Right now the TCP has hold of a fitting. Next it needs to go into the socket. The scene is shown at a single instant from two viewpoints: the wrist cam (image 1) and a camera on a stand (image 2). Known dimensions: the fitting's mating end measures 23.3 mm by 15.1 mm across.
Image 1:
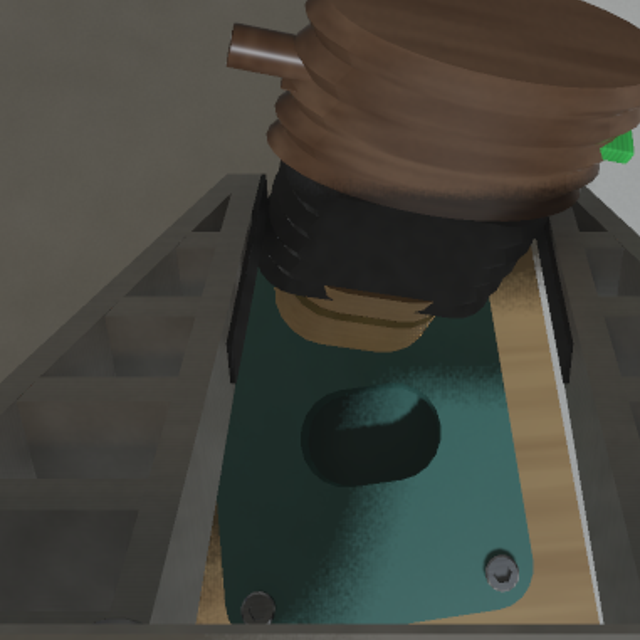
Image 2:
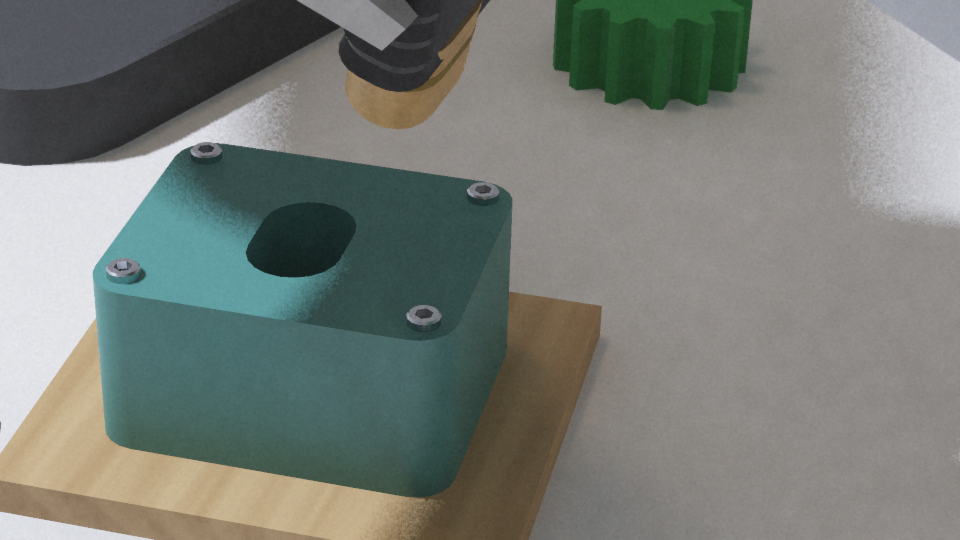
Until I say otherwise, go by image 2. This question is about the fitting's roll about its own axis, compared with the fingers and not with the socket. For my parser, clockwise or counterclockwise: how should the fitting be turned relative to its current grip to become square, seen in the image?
counterclockwise

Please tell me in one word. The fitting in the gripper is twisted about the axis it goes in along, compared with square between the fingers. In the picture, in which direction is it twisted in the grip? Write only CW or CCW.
CW

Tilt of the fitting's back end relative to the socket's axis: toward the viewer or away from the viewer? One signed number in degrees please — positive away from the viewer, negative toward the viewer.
-21

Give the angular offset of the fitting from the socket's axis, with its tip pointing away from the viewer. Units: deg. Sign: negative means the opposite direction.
21

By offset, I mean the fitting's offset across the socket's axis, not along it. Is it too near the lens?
Yes

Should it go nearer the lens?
No

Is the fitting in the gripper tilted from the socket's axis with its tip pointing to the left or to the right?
left

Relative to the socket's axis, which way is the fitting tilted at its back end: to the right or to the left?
right

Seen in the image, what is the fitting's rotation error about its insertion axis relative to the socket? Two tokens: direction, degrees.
clockwise 12

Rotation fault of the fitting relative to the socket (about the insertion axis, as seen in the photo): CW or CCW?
CW
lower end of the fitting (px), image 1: (351, 302)
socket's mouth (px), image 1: (370, 434)
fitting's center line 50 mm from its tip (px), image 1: (455, 112)
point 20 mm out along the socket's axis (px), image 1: (366, 430)
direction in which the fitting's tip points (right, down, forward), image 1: [-0.26, 0.55, 0.79]
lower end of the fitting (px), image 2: (404, 78)
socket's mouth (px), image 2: (301, 238)
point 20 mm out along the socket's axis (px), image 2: (299, 135)
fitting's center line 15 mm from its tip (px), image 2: (419, 15)
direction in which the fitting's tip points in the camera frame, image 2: [-0.18, 0.58, 0.79]
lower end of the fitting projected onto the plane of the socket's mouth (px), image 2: (402, 256)
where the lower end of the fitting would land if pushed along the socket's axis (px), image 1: (361, 330)
